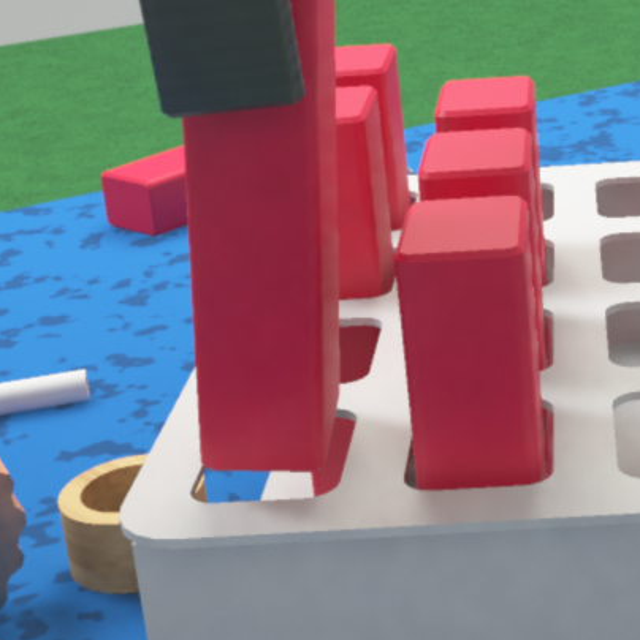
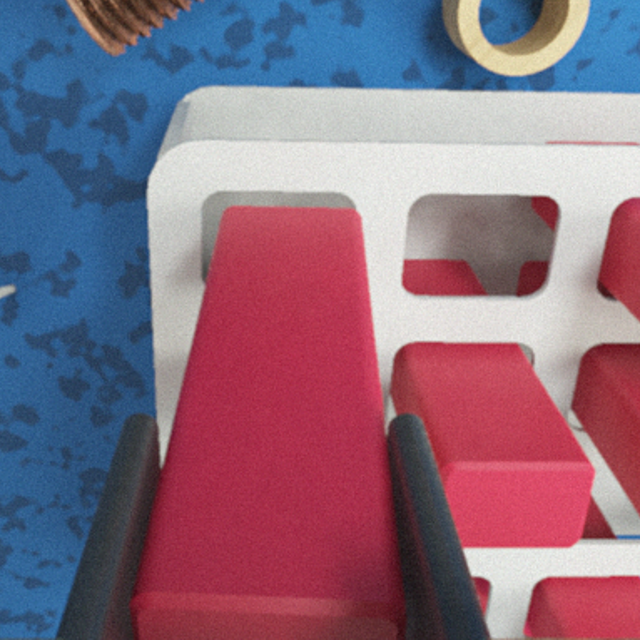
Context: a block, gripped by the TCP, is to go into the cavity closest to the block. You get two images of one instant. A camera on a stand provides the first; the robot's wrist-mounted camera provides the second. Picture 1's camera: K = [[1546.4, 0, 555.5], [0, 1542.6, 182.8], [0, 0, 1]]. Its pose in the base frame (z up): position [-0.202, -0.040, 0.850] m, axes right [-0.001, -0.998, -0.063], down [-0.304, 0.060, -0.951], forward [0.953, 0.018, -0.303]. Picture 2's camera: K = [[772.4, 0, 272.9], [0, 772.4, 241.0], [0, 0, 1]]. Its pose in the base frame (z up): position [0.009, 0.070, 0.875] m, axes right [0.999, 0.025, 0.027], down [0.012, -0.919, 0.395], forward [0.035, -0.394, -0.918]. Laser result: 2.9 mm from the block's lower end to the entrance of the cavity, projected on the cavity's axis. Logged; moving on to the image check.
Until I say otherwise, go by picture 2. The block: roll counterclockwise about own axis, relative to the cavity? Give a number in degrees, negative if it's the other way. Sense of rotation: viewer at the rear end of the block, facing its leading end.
1.4
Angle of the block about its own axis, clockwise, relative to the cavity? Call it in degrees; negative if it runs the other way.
-1.4
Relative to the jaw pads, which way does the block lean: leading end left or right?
right
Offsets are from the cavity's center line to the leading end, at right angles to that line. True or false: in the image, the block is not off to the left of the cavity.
True
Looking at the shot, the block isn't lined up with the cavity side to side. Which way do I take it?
Left
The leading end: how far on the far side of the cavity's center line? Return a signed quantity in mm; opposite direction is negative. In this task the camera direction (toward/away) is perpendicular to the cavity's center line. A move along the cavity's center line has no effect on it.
-0.4
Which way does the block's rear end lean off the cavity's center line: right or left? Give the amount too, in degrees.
4.9 deg left
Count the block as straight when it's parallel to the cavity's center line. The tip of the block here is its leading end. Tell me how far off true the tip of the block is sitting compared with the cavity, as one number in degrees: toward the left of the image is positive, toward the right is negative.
-4.9°
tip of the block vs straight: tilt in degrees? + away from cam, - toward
-5.3°
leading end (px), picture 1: (273, 429)
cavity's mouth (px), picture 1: (277, 453)
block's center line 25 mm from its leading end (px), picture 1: (268, 286)
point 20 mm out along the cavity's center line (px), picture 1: (261, 335)
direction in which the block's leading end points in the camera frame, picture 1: [-0.04, 0.93, 0.37]
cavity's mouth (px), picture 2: (278, 246)
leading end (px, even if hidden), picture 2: (291, 249)
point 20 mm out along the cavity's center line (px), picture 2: (282, 293)
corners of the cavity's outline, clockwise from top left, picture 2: (200, 189), (359, 191), (351, 299), (201, 297)
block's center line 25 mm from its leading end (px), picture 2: (286, 326)
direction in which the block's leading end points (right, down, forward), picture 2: [0.05, -0.48, 0.87]
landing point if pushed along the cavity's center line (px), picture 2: (290, 243)
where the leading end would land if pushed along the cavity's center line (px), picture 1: (275, 446)
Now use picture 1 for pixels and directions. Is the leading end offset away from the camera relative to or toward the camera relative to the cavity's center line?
away
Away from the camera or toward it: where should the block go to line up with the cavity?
Toward it
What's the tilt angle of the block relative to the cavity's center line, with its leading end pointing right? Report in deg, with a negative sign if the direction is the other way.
-4.8
